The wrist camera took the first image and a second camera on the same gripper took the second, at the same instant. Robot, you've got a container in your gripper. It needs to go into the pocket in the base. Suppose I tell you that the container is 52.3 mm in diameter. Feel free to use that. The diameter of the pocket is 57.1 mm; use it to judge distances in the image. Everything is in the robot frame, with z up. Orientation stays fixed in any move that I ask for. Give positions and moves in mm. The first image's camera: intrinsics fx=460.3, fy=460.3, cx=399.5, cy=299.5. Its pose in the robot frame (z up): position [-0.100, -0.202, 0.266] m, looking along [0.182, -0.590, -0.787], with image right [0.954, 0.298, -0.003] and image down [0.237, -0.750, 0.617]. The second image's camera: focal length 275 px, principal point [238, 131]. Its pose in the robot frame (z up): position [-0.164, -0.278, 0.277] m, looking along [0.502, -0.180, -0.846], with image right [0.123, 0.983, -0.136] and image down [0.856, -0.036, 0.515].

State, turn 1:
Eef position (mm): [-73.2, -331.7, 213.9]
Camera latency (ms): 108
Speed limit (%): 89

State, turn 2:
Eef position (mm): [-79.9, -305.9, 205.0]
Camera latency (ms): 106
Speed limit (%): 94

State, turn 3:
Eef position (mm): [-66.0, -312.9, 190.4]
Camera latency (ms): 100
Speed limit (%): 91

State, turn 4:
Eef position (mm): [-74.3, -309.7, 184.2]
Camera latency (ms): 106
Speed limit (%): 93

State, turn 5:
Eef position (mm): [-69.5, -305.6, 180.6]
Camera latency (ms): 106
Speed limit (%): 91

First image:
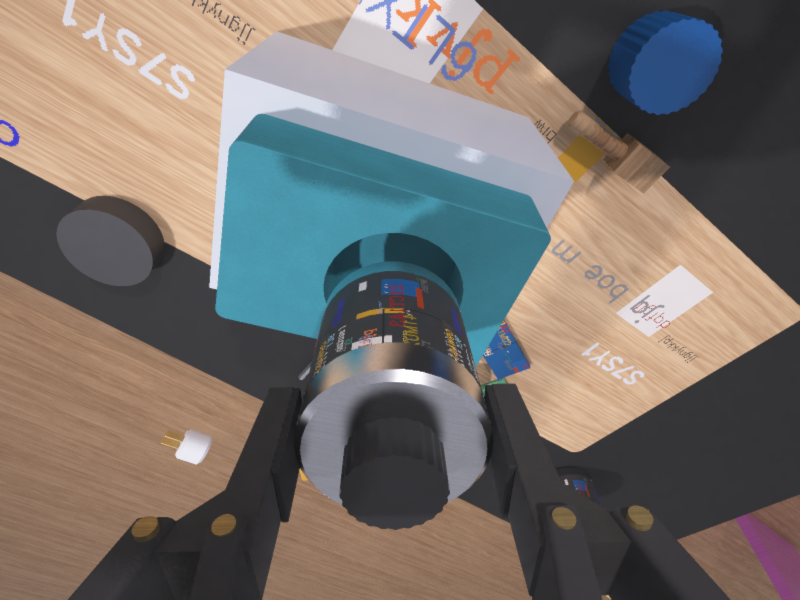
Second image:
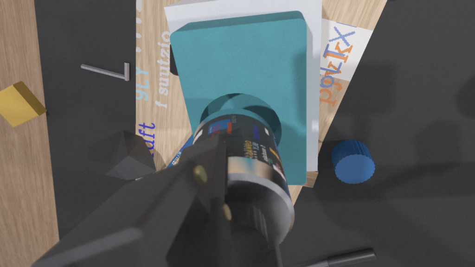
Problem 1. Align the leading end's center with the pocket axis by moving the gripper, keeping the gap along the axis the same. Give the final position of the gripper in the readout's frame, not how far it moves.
[-69.8, -303.8, 180.6]

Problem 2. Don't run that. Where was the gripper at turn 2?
[-79.9, -305.9, 205.0]

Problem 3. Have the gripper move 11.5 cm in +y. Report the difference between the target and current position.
[0.0, 115.0, 0.0]
